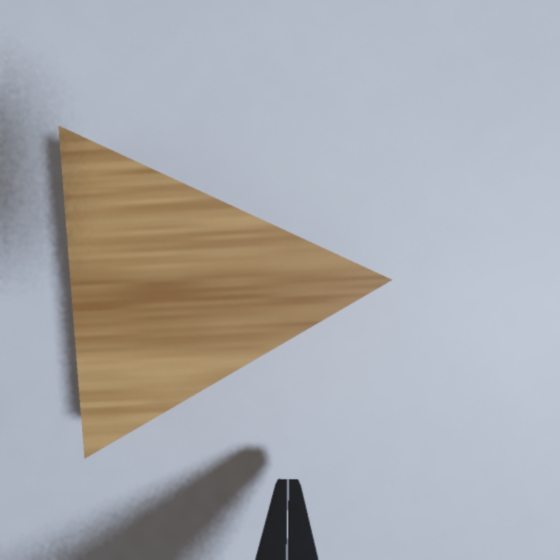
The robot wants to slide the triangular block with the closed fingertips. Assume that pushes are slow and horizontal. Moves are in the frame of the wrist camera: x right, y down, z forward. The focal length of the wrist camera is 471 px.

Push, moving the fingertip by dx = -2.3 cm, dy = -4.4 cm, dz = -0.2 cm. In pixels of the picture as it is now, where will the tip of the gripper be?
(189, 300)

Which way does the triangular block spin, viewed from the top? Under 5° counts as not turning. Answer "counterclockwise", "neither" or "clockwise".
neither
